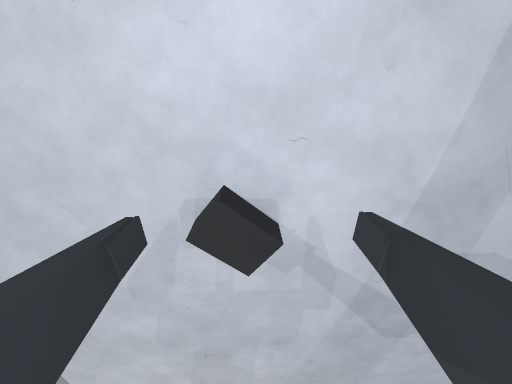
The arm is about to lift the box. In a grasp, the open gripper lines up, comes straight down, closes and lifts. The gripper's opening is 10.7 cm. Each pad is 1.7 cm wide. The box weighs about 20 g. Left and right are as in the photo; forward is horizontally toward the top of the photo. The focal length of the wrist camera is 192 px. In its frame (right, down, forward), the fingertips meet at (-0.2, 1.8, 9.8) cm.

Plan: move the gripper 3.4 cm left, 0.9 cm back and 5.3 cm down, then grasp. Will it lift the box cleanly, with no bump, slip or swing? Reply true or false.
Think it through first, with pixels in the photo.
Open fingertips: (136, 199) and (275, 197)
Their height above the table: 1.6 cm
Way in: clear.
The fingers overlap it by 1.3 cm from their tips.
They meet a corner or a slope.
That's too steep for friction to hold.
Answer: false

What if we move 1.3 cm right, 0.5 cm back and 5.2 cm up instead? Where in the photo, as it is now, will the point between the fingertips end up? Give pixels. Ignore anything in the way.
(299, 351)

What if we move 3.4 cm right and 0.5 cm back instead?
(316, 234)

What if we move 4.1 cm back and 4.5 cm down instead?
(251, 237)

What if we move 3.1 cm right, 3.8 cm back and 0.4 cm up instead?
(305, 286)
